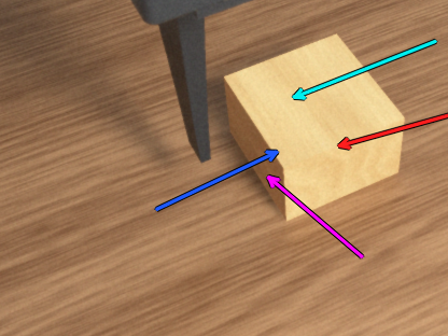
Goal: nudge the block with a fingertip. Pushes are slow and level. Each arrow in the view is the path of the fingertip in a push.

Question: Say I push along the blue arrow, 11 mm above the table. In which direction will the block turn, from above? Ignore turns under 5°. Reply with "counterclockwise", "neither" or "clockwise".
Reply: neither
